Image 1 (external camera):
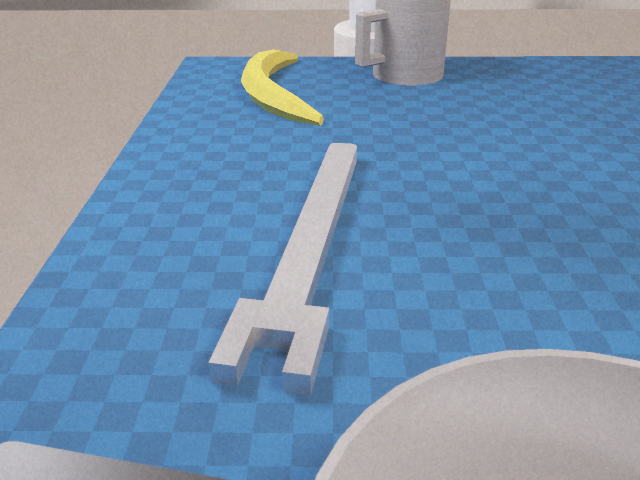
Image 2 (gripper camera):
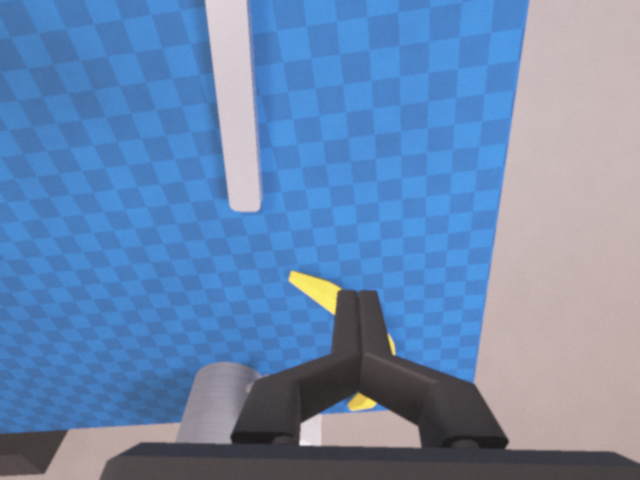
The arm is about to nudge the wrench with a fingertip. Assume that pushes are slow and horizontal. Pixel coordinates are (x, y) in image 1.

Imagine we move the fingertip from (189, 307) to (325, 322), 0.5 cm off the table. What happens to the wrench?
It slides, and turns counterclockwise by about 20° (seen from above).
